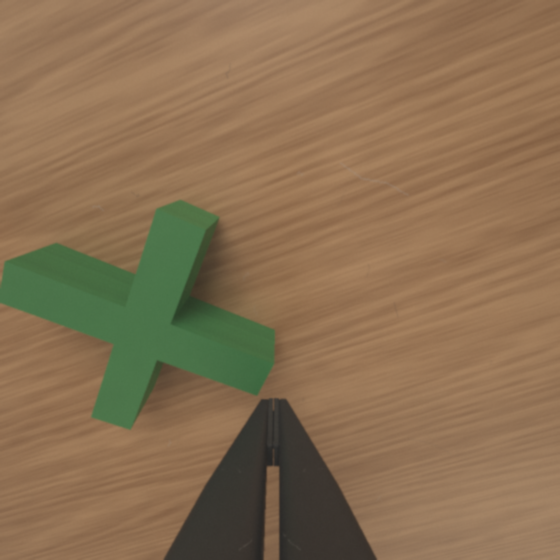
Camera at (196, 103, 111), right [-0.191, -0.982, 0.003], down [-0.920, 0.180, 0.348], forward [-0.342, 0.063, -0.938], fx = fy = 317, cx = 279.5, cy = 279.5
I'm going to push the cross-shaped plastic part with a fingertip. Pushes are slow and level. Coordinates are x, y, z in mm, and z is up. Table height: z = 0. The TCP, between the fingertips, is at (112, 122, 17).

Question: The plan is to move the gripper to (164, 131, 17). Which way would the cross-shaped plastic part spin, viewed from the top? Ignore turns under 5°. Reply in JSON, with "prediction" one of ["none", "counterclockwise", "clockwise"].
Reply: {"prediction": "counterclockwise"}

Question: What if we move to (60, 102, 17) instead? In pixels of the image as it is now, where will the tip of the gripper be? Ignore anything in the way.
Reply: (344, 494)

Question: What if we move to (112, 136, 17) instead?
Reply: (237, 412)

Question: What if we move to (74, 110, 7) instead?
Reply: (316, 454)

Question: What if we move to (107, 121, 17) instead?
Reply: (278, 416)

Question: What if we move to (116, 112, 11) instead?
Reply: (297, 382)
